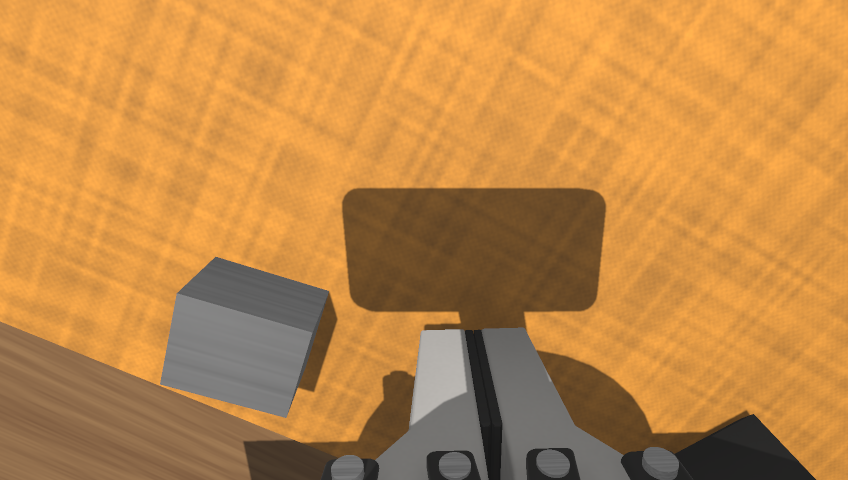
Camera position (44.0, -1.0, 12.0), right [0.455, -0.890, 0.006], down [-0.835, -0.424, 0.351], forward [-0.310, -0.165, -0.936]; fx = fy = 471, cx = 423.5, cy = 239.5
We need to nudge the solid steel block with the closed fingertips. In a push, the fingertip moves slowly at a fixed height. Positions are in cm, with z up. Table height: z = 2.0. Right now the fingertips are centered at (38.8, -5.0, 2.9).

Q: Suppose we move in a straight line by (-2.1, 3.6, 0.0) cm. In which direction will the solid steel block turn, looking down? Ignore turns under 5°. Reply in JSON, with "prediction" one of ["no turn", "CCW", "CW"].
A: {"prediction": "CW"}

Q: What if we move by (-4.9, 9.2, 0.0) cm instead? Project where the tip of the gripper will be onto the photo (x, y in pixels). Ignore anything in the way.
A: (20, 373)

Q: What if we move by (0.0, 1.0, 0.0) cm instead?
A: (432, 347)
